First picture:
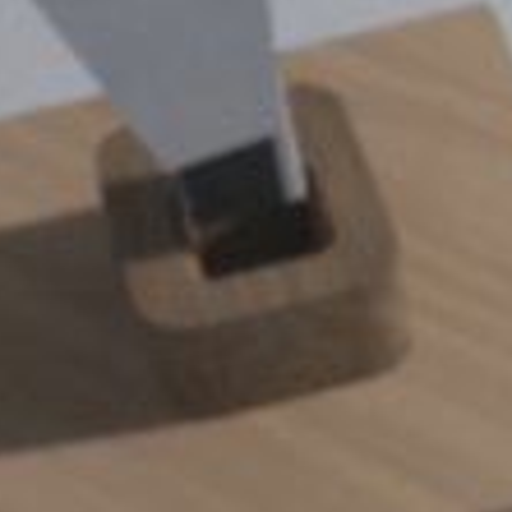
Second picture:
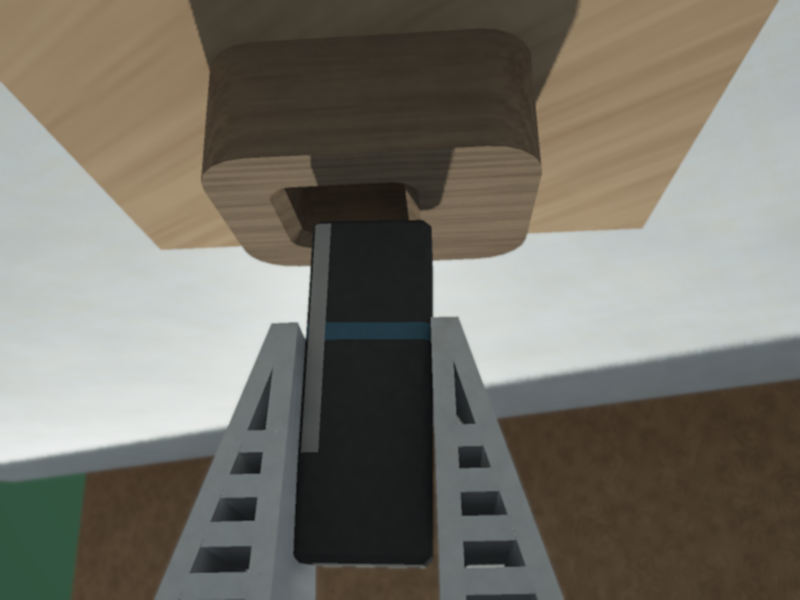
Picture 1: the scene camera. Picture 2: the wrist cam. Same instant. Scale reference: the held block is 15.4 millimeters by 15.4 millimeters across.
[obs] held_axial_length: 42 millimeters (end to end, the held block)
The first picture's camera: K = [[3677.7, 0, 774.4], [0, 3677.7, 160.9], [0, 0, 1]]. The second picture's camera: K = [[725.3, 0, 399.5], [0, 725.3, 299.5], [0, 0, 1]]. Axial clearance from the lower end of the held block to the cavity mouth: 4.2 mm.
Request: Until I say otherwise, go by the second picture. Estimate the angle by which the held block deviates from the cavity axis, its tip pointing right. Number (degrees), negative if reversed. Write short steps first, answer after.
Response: Tip at [376, 243]
30 mm back along its center line: [369, 464]
If it were straight, that would be at [378, 465]
The difference has a component of 9.2 px left
At about 8.13 px/mm, that's 9.2 / 8.13 = 1.1 mm
Its tail end leans asin(1.1 / 30) = 2° that way, so its tip points right
Answer: 2
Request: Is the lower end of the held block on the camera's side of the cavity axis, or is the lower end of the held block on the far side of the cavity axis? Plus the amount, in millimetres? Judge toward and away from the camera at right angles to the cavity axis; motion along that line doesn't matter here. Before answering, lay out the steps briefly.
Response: The second picture: tip at [376, 243], cavity at [350, 218]
The first picture: tip at [237, 179], cavity at [251, 219]
Let g be the gap along the axis, d the offset away from the second picture's camera, and s the offset to the right in the second picture
s ≈ 3.6 mm
In the second picture it looks 3.4 mm out along the axis: 0.9 g + 0.43 d - 0.01 s = 3.4
In the first picture it looks -0.7 mm across the axis (right is positive): 1.0 d + 0.01 s = -0.7
Solving: g = 4.2 mm, d = -0.7 mm
Answer: 0.7 mm to the camera's side
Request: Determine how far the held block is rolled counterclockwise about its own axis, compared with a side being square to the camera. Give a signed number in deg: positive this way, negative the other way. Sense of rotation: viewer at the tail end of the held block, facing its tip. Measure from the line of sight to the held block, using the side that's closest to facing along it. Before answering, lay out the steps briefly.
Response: Across its tip, its midline runs from [327, 243] to [425, 242]
Square to the camera, that would run from [327, 241] to [425, 244]
So it's rolled about 6° counterclockwise
Answer: 6
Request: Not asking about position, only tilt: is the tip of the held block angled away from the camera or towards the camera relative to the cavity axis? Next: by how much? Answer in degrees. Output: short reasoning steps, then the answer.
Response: Tip at [376, 243]
30 mm back along its center line: [369, 464]
If it were straight, that would be at [378, 465]
The difference has a component of 1.0 px towards the camera
At about 0.95 px/mm, that's 1.0 / 0.95 = 1.1 mm
Its tail end leans asin(1.1 / 30) = 2° that way, so its tip points away from the camera
Answer: 2° away
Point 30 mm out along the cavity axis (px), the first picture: [218, 42]
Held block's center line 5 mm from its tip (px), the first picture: [231, 151]
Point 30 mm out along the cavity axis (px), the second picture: [349, 433]
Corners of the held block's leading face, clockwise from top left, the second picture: [319, 221], [424, 219], [427, 263], [334, 264]
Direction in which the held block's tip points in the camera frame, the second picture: [0.02, -0.93, 0.36]
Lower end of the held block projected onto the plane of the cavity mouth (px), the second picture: [376, 215]
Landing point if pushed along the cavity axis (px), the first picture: [242, 202]
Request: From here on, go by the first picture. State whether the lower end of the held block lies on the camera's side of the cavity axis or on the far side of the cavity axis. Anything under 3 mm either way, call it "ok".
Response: Far side
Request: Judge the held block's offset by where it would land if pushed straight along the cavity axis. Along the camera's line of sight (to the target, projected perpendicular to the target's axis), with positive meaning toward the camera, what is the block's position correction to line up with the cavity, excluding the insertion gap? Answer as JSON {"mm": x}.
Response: {"mm": 3.7}
